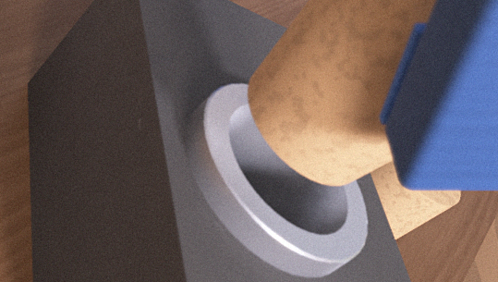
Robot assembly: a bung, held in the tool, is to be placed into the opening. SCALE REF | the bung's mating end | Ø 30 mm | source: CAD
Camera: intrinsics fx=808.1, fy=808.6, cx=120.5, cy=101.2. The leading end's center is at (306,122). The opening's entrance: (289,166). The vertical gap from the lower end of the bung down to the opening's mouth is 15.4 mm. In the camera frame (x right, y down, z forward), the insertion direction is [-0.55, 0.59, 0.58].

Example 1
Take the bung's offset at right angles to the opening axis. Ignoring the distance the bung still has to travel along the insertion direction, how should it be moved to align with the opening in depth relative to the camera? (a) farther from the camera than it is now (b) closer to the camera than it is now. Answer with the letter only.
a

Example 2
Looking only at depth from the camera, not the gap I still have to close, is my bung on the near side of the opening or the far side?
It's on the near side.

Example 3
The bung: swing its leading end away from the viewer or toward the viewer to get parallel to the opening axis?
Toward

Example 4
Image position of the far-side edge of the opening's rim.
(317,142)

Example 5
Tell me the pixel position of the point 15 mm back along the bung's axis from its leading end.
(366,71)

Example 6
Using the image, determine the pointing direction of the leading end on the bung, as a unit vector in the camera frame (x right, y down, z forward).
[-0.49, 0.57, 0.66]

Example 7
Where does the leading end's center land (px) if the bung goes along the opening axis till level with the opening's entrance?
(249,171)

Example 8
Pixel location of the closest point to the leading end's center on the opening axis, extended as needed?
(345,120)
